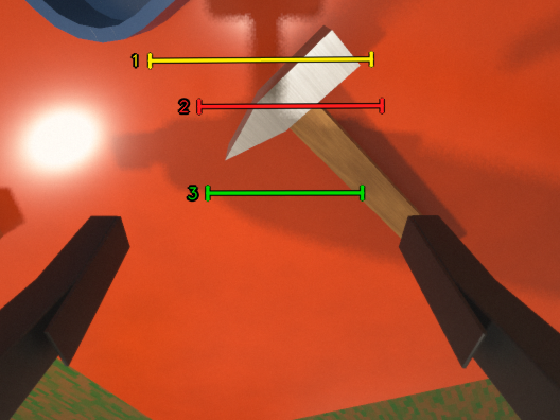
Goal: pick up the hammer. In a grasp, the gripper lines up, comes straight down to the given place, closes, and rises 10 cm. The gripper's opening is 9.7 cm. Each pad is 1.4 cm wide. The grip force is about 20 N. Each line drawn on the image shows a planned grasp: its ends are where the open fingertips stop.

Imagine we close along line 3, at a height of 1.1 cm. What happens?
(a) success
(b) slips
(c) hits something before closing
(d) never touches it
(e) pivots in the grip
c
